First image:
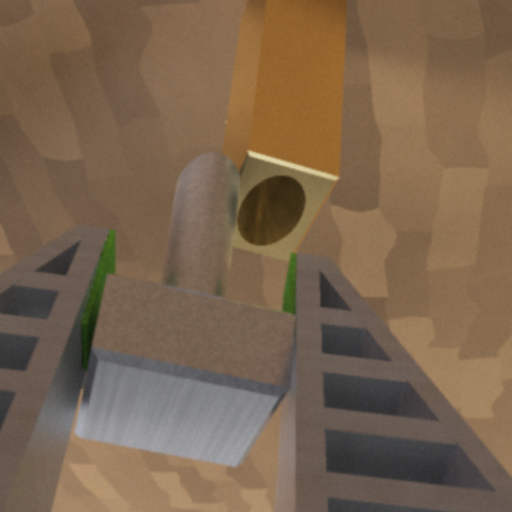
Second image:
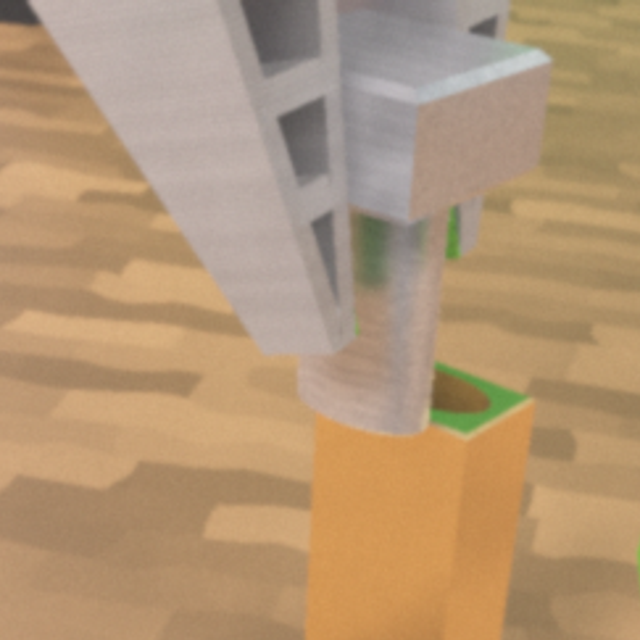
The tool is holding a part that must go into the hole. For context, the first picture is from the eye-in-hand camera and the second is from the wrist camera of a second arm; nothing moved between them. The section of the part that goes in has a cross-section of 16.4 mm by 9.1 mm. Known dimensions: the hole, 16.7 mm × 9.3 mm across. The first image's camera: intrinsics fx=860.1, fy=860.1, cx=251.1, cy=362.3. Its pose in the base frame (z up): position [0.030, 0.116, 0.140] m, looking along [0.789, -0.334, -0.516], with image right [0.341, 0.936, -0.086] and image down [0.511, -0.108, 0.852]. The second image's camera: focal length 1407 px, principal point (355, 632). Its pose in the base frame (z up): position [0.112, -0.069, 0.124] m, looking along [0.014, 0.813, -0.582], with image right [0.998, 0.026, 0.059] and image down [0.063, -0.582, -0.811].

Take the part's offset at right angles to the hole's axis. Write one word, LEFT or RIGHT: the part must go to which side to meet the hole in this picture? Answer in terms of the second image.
RIGHT
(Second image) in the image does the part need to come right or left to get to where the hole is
right
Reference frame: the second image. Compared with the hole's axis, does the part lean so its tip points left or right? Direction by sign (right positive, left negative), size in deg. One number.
0
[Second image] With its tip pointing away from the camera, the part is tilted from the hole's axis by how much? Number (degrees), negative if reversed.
0
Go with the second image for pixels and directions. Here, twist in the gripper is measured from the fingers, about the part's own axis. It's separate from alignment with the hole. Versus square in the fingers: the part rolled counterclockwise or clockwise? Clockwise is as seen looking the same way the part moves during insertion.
clockwise
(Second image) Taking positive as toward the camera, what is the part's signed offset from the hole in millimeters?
+7.5 mm
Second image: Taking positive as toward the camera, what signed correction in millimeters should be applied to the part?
-7.5 mm
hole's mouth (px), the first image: (270, 212)
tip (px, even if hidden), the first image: (207, 189)
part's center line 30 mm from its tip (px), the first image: (181, 364)
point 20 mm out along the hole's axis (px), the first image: (259, 323)
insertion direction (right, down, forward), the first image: [0.09, -0.85, 0.52]
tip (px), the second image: (361, 410)
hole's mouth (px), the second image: (426, 386)
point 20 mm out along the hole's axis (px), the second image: (443, 213)
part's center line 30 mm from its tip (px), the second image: (380, 130)
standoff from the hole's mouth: 0.2 mm
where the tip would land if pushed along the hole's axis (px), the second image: (361, 411)
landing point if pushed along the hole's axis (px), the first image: (207, 188)
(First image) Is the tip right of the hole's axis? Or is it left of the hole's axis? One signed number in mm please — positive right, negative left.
-9.7
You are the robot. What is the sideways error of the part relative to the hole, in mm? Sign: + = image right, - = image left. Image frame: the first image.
-9.7 mm
